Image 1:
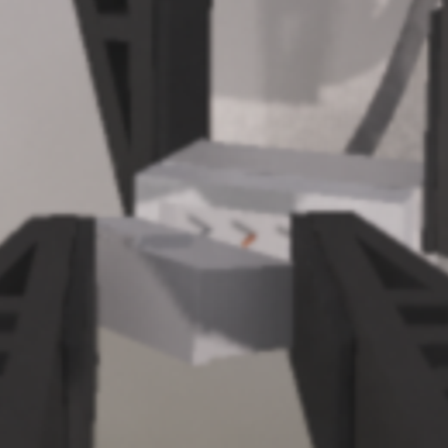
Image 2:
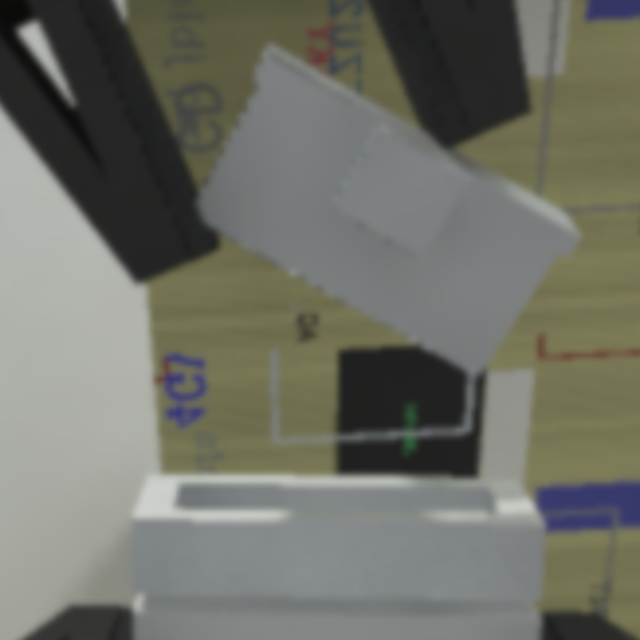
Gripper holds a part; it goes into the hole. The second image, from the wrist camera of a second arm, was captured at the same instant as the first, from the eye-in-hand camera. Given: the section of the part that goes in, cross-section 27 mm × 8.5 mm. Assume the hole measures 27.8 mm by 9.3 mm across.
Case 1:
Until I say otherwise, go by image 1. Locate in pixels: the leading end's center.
(211, 277)
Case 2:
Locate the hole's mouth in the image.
(263, 250)
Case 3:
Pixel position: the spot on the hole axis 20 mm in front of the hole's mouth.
(203, 301)
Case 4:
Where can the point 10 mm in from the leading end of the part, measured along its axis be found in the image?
(138, 281)
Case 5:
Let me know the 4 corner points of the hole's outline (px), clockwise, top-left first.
(158, 201), (376, 227), (374, 303), (157, 272)
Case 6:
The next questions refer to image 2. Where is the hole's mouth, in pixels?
(334, 497)
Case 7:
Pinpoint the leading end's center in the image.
(334, 285)
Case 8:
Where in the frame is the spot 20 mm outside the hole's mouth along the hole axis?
(339, 268)
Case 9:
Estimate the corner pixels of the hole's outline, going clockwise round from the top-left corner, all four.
(179, 482), (487, 486), (502, 513), (171, 509)
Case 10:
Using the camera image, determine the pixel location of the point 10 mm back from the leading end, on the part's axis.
(396, 181)
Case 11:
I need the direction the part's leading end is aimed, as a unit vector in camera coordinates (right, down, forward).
[-0.48, 0.82, 0.31]
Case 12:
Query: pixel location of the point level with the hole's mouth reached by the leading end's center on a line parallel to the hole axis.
(330, 504)
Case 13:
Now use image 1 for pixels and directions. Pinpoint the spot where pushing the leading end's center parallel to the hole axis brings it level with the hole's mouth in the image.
(266, 232)
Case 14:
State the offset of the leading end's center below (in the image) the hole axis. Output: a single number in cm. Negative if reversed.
-0.24
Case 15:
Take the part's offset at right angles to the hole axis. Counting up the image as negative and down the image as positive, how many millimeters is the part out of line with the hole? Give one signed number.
-2.4 mm
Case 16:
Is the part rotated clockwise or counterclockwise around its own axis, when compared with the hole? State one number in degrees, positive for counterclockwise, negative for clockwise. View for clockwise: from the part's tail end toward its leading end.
0.5
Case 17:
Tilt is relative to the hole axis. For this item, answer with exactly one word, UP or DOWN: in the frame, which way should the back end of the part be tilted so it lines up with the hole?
DOWN
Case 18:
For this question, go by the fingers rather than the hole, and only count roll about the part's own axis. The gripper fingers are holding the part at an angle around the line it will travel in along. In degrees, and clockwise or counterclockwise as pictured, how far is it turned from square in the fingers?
10.3 degrees, clockwise
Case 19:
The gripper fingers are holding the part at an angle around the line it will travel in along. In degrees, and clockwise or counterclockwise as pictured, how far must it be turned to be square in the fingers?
10.3 degrees, counterclockwise
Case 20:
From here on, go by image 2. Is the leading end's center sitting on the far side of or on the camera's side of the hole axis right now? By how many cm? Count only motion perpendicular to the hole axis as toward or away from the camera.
camera's side, 0.24 cm
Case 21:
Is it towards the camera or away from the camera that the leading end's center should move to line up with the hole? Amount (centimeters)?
away, 0.24 cm
